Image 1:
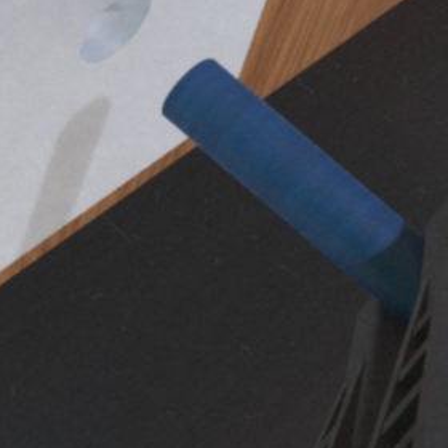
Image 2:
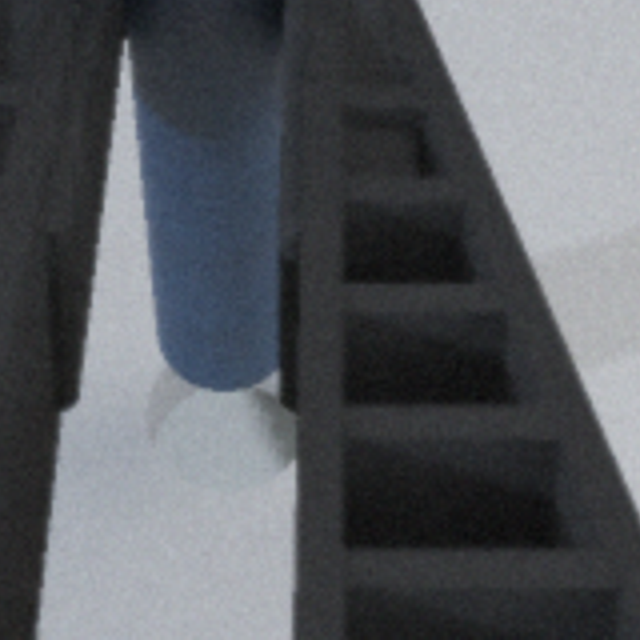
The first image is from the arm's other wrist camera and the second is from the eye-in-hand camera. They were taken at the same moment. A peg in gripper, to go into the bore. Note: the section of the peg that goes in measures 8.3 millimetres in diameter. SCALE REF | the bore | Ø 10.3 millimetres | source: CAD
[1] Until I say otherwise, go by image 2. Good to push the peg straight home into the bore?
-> Yes. It's lined up and straight, so guide it straight in.
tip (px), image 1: (188, 87)
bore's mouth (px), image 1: (116, 26)
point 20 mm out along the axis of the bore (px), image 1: (250, 144)
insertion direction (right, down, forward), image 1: [-0.76, -0.65, 0.10]
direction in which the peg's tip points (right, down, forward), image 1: [-0.76, -0.64, 0.08]
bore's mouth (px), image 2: (228, 413)
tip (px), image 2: (225, 327)
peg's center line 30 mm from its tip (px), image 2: (209, 46)
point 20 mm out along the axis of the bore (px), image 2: (219, 260)
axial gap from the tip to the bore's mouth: 10.5 mm
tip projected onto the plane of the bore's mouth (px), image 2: (230, 404)
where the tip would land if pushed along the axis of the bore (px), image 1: (119, 26)
